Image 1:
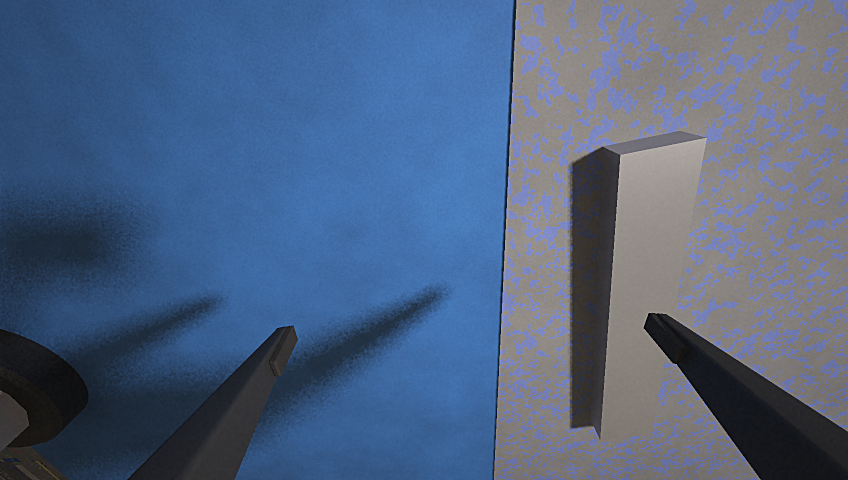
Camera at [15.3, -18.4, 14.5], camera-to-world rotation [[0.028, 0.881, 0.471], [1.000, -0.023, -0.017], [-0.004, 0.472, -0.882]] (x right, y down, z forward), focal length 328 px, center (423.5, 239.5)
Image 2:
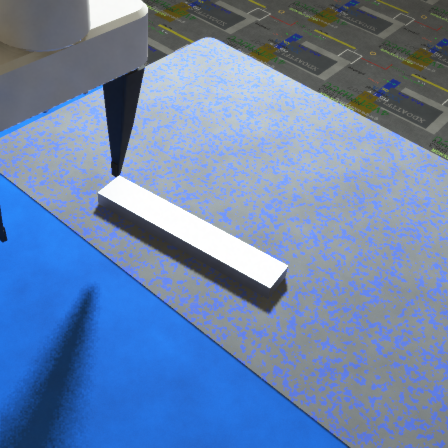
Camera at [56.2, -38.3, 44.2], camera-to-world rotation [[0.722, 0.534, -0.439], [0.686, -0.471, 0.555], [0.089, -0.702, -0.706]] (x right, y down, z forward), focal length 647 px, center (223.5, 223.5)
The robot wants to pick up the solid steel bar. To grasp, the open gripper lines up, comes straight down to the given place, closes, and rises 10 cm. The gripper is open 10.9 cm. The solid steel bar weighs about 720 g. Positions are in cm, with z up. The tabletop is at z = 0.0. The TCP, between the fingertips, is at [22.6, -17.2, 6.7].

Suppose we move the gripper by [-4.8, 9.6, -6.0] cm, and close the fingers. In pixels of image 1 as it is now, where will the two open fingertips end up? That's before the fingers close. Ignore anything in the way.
[558, 132] and [834, 118]

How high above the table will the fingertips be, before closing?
0.6 cm

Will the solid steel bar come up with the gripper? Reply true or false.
false

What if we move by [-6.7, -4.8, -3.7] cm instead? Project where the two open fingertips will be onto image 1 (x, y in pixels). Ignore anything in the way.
[146, 97] and [484, 79]

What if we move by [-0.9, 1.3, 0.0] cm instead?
[331, 307] and [698, 294]
